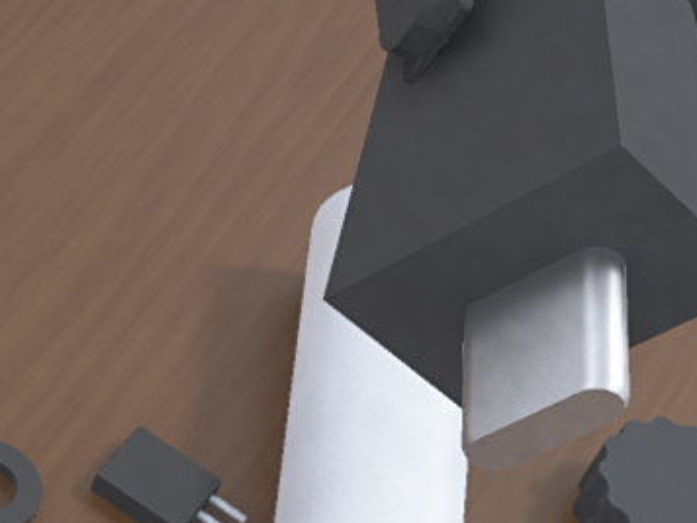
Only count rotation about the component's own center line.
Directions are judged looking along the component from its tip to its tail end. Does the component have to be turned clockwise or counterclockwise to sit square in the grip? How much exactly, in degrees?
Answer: Counterclockwise, 23.6 deg

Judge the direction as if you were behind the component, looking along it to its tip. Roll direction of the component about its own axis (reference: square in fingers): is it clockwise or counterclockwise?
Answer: Counterclockwise
